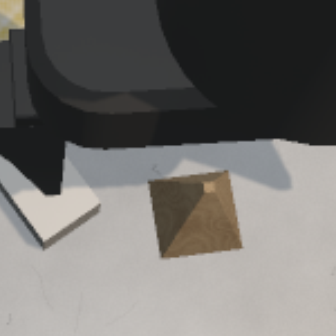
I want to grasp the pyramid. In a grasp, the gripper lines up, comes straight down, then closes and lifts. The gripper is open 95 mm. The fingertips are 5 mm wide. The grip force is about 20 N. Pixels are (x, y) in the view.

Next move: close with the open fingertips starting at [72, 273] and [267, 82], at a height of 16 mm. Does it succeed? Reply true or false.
false
